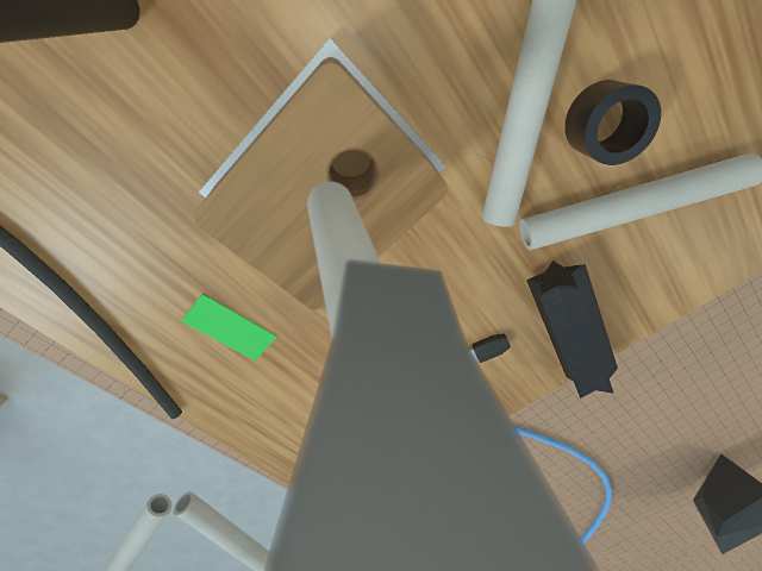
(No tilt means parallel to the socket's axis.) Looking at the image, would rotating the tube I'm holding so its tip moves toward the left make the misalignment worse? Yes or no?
Yes

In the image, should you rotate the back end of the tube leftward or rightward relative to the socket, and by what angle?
Leftward, 7°

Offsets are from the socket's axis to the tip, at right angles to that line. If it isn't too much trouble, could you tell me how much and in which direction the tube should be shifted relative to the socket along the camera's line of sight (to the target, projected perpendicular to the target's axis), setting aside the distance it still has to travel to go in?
6 mm toward the camera

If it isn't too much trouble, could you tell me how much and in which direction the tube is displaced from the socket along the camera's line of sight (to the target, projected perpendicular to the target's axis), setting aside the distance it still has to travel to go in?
6 mm away from the camera

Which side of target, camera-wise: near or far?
Far.

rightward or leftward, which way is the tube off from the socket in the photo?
leftward
